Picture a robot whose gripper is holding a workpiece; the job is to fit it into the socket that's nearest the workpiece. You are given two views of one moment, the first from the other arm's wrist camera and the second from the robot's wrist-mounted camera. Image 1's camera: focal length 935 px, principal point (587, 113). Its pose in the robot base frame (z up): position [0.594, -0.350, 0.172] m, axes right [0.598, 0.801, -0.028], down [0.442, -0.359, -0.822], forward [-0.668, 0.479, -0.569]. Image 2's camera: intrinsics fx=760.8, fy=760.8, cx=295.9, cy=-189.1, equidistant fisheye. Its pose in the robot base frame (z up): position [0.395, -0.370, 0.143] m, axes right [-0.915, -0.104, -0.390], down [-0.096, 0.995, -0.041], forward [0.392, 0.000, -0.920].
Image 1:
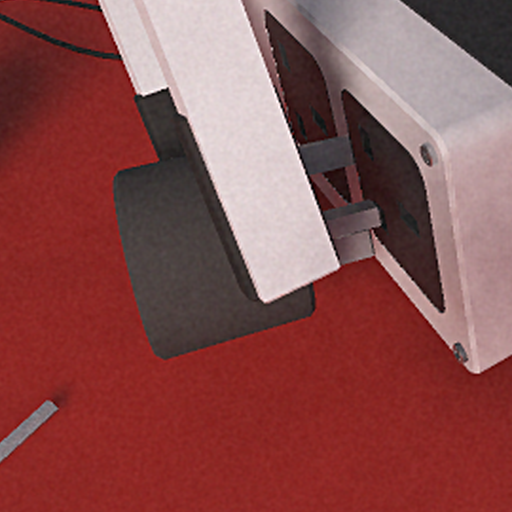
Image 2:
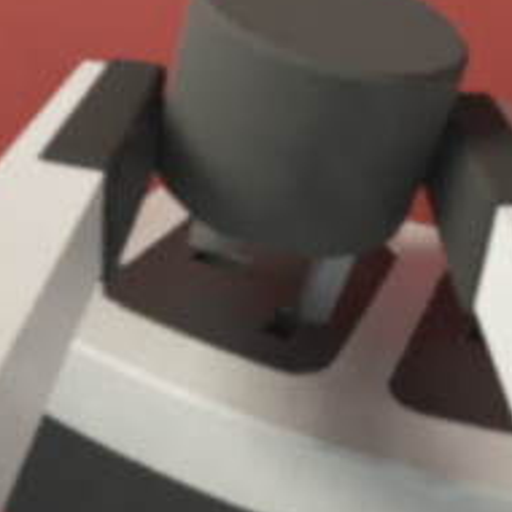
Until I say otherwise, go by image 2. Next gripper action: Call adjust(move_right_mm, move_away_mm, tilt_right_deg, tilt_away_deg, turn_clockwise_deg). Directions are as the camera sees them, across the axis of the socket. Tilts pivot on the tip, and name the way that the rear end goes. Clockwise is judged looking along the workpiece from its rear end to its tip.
adjust(0.6, 1.8, -9, 7, 23)
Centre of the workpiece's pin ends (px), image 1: (370, 204)
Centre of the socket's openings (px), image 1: (392, 201)
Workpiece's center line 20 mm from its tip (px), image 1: (277, 228)
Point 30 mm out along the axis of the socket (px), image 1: (262, 260)
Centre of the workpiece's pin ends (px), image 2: (257, 255)
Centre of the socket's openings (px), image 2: (259, 273)
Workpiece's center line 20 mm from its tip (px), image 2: (286, 163)
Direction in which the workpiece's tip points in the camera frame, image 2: [-0.25, 0.96, 0.13]
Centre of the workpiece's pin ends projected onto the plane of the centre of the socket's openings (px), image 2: (254, 278)
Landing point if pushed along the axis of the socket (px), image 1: (391, 194)

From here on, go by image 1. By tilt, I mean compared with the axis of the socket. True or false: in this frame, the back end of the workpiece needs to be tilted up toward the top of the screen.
False

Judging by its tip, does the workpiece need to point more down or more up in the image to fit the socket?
up
